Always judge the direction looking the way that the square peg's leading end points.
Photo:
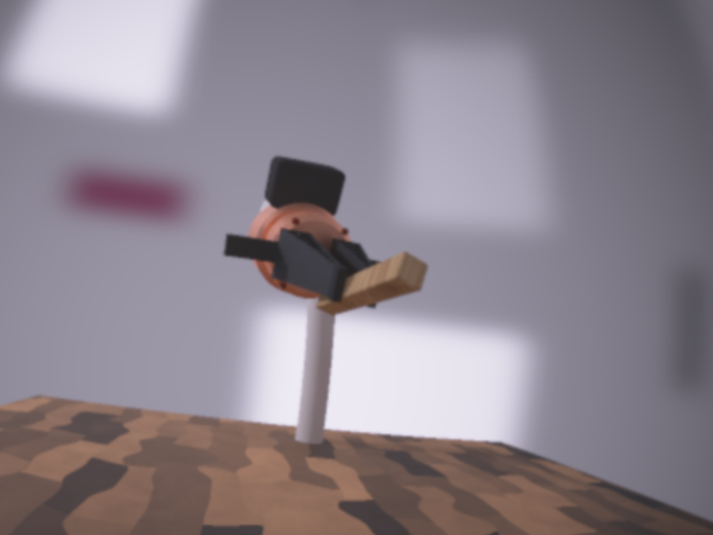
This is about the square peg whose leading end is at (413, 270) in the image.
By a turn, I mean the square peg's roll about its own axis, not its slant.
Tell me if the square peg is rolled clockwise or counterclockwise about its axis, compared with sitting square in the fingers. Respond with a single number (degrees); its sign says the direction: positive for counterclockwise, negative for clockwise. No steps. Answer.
16
